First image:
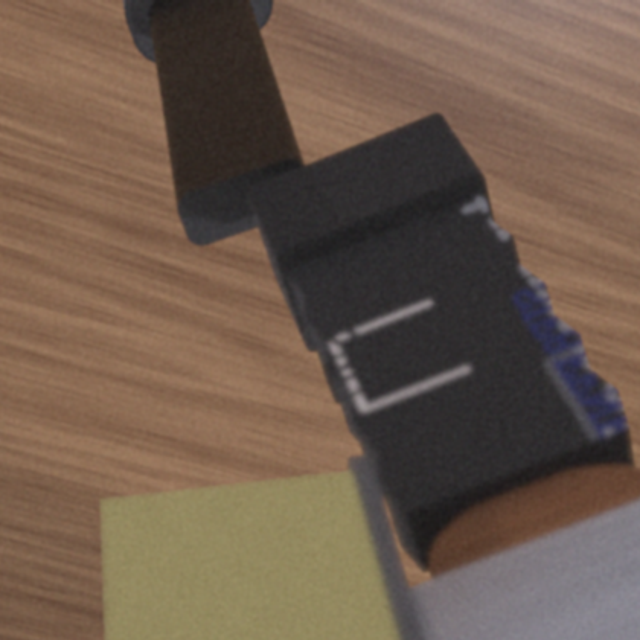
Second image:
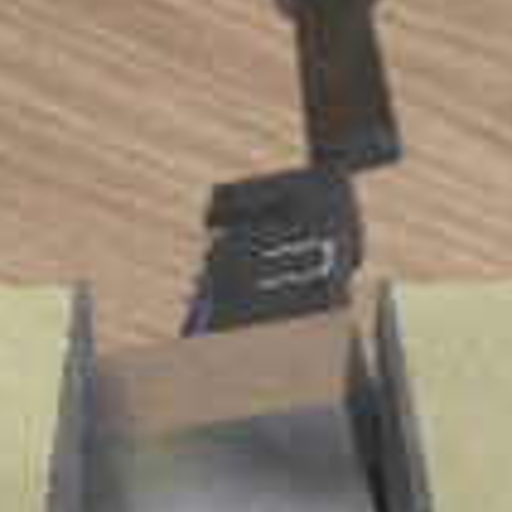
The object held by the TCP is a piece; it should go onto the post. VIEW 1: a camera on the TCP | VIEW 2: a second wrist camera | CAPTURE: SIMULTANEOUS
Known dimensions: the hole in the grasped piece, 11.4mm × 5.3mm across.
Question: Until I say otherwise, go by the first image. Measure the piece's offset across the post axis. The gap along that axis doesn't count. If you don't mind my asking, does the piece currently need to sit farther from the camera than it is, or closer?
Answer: farther
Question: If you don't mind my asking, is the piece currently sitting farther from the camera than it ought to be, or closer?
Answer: closer
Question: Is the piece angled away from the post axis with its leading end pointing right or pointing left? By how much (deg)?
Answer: 5 degrees left
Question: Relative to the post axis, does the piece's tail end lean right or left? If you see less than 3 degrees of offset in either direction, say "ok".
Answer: Right
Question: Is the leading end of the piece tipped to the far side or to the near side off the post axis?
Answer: Near side
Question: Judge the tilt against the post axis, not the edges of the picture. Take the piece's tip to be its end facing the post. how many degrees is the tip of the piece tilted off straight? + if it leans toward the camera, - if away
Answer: +9°
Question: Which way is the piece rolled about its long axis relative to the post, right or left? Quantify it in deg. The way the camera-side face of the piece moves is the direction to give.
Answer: 0 degrees
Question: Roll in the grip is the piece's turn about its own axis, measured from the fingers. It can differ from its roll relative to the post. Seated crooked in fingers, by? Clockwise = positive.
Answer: -14°
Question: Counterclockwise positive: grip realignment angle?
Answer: -14°
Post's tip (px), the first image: x=245, y=202
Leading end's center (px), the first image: x=356, y=199
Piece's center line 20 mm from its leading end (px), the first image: x=440, y=350
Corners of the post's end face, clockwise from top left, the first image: x=172, y=198, x=301, y=153, x=318, y=206, x=191, y=250
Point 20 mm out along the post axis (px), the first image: x=273, y=318
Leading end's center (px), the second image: x=289, y=209
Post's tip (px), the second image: x=355, y=155
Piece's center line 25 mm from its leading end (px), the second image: x=269, y=306
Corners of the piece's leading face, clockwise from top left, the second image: x=212, y=183, x=347, y=157, x=367, y=233, x=233, y=258
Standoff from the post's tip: 7.7 mm
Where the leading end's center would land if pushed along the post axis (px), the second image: x=287, y=176
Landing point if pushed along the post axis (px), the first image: x=341, y=160
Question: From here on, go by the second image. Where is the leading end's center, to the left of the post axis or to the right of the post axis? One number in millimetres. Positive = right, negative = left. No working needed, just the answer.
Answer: -8.2
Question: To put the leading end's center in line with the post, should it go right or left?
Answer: Right
